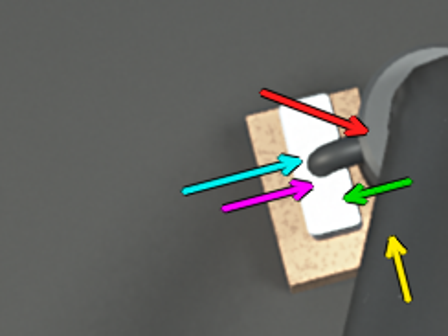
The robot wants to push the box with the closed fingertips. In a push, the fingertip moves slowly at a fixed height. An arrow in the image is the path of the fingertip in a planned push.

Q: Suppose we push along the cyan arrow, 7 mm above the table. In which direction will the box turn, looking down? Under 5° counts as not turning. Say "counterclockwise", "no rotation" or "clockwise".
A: clockwise
